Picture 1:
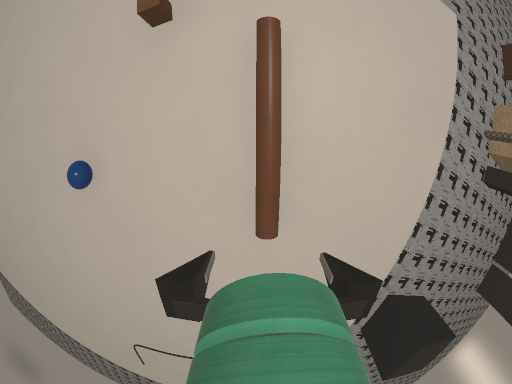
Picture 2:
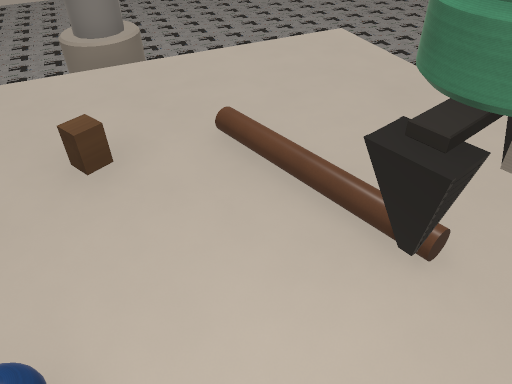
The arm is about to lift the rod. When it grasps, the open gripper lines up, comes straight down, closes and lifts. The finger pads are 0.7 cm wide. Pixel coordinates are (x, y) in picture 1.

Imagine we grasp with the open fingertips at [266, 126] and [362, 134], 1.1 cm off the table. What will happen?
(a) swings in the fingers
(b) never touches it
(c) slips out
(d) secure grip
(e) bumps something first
e
